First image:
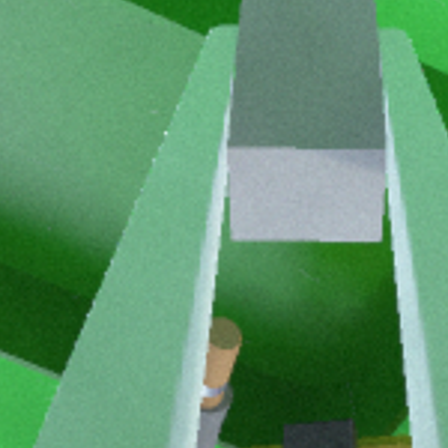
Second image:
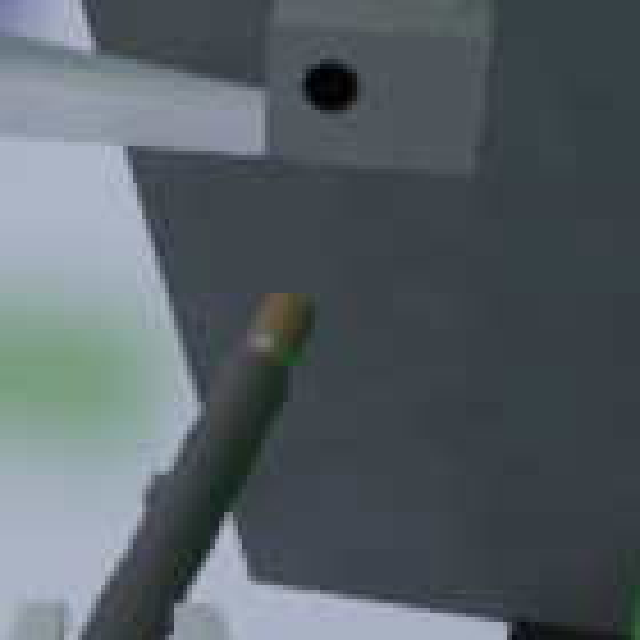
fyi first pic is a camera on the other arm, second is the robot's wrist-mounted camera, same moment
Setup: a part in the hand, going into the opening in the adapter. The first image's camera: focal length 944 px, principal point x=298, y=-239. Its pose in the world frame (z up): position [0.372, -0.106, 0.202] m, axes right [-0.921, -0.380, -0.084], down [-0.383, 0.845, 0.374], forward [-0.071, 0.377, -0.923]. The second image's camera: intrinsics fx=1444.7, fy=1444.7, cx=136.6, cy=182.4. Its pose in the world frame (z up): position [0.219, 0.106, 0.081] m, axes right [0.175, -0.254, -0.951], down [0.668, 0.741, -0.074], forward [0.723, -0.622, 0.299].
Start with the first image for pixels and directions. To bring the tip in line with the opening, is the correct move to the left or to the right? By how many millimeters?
right, 12.9 mm

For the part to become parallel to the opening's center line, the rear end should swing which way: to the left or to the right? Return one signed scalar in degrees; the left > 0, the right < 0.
-17.0

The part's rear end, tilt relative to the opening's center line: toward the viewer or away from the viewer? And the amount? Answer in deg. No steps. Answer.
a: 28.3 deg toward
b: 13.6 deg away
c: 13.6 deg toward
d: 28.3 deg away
c

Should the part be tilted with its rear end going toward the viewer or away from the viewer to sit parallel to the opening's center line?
away
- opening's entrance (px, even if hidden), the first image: x=316, y=185
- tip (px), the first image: x=222, y=333
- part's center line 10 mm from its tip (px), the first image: x=204, y=388
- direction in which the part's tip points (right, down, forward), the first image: [0.28, -0.93, -0.22]
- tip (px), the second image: x=292, y=309
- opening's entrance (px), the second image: x=330, y=87
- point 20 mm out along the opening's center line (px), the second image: x=314, y=159
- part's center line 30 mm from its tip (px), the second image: x=176, y=535
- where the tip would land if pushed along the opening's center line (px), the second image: x=319, y=182
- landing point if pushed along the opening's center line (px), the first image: x=214, y=188

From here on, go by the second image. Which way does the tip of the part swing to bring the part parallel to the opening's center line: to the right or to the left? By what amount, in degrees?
left, 11.7 deg

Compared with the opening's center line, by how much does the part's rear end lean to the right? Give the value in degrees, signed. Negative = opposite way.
-11.7
